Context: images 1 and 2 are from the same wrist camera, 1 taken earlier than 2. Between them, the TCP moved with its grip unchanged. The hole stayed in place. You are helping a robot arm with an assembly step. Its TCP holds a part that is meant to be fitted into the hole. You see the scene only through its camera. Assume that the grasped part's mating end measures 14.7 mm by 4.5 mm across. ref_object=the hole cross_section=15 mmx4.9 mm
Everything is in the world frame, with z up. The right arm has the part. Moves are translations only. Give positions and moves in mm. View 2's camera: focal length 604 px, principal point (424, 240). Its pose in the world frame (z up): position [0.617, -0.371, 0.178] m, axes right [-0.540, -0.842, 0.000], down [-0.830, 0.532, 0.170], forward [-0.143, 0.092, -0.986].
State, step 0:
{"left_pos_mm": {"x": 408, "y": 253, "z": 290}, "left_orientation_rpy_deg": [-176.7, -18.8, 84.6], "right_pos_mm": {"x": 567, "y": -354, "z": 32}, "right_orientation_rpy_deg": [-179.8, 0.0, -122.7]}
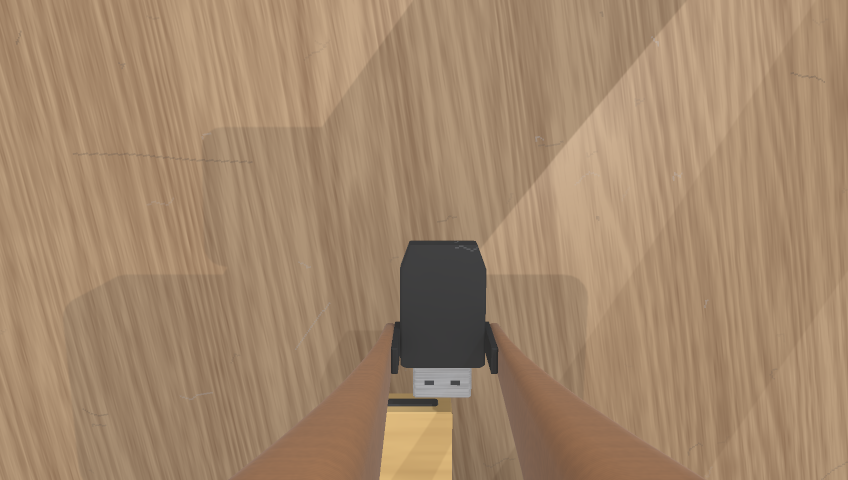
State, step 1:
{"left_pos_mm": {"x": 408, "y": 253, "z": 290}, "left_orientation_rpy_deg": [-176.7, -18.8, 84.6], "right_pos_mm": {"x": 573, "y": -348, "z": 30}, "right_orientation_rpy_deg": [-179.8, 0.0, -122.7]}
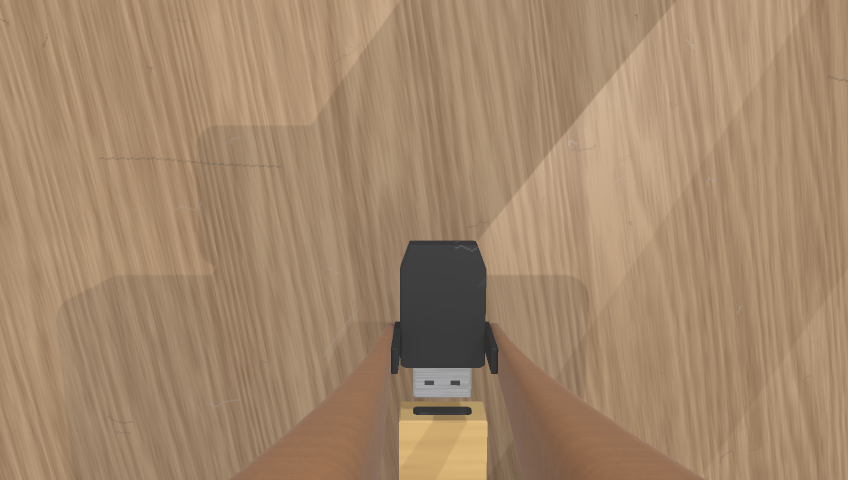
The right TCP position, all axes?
{"x": 573, "y": -348, "z": 30}

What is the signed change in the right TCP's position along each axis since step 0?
{"x": 6, "y": 6, "z": -2}
